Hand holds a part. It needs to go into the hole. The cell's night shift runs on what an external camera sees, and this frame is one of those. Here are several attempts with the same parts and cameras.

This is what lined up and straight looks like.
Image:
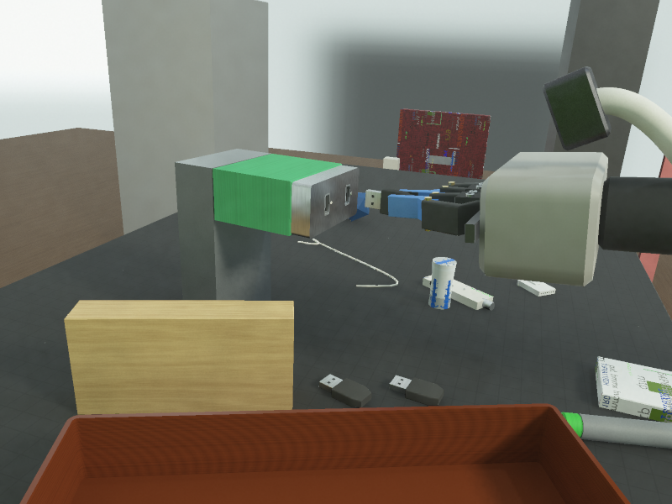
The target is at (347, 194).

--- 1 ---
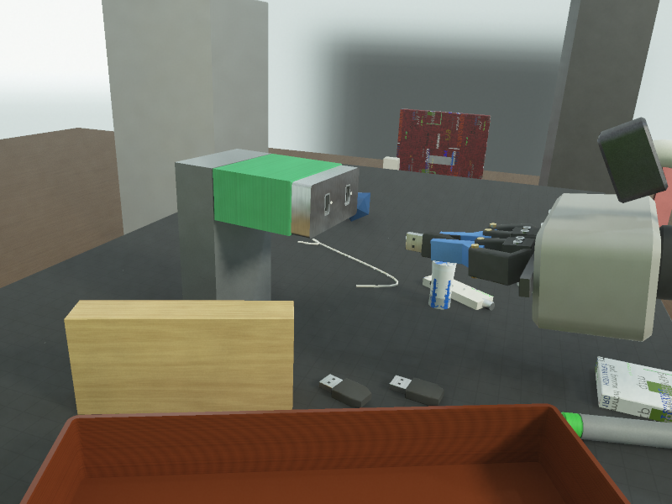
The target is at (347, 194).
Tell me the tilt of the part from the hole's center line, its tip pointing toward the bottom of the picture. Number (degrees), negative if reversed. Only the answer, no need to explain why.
1
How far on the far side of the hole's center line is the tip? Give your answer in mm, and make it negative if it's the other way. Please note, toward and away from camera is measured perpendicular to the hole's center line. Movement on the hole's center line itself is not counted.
9
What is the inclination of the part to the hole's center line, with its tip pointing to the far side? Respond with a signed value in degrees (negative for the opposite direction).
1
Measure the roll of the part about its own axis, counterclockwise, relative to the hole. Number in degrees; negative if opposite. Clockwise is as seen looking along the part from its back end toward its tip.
0
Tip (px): (406, 240)
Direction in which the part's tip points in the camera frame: [-0.88, -0.18, 0.43]

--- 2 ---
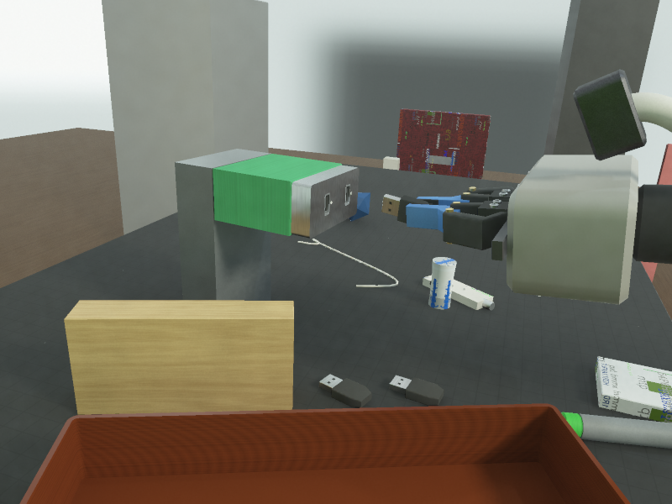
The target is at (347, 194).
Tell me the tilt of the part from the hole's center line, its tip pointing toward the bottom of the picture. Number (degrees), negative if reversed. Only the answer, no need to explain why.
-6
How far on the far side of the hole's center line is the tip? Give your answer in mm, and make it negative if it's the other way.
-11
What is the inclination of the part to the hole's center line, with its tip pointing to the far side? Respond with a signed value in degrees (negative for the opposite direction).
-4
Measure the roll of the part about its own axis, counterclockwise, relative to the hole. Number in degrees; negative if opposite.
12
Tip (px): (383, 202)
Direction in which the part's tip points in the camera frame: [-0.89, -0.30, 0.33]

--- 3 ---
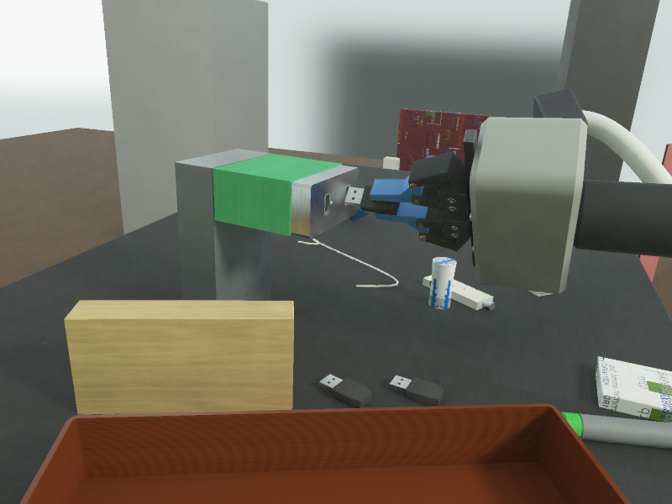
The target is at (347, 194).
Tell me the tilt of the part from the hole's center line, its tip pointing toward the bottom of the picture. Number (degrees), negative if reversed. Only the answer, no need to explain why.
1
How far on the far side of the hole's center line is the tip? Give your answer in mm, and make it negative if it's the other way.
-2
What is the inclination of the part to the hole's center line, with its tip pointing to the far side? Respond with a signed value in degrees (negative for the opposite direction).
-5
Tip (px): (347, 195)
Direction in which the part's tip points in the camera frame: [-0.93, -0.17, 0.33]
